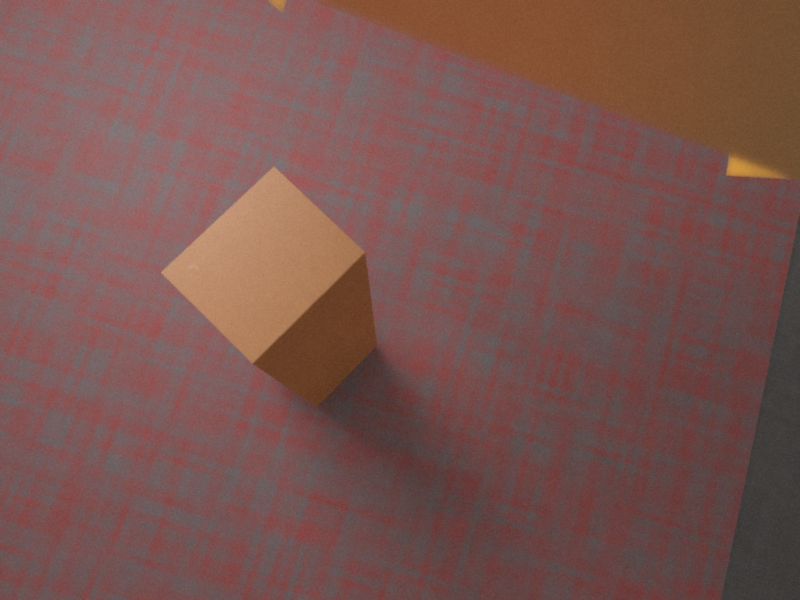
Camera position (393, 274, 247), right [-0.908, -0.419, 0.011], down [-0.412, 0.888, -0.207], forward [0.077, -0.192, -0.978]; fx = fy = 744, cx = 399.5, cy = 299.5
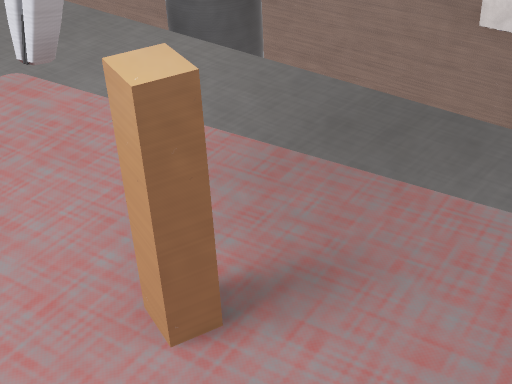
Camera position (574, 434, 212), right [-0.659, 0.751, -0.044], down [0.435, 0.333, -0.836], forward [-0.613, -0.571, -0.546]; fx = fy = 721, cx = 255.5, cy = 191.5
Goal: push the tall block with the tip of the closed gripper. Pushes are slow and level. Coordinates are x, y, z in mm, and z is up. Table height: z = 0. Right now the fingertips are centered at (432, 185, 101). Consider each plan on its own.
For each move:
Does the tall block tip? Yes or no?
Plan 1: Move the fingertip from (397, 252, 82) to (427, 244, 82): Yes
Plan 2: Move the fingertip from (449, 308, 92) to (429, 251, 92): Yes
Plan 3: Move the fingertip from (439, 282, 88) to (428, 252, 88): Yes
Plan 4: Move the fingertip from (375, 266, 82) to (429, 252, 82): Yes
